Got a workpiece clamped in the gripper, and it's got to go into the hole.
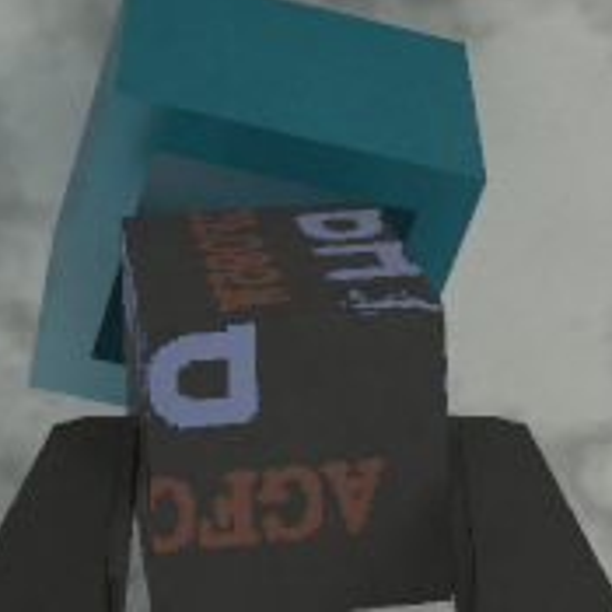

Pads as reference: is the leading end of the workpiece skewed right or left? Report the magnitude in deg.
left, 8°
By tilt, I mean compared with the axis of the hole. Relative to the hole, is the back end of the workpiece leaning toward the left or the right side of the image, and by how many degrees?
Toward the right side, 8 degrees
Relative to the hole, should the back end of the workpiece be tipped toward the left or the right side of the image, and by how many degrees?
Toward the left side, 8 degrees
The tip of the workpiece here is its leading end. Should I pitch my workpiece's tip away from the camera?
No.
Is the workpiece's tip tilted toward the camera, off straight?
No.
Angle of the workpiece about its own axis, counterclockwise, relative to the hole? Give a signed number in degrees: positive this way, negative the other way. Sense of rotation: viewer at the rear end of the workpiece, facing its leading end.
16
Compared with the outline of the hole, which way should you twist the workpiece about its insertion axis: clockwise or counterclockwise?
Twist it clockwise.
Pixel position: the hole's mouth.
[251, 286]
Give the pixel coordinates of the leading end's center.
[250, 332]
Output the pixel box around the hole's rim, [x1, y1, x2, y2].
[90, 150, 418, 412]
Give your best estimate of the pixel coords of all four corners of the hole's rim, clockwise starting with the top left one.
[154, 150], [418, 211], [340, 412], [90, 358]
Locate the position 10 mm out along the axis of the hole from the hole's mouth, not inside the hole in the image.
[249, 357]
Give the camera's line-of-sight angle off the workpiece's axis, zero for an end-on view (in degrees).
20°
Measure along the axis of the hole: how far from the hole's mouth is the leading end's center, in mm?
7.0 mm
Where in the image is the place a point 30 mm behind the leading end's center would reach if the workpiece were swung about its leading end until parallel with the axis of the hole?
[245, 588]
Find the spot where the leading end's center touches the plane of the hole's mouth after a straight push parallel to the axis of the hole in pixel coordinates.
[251, 284]
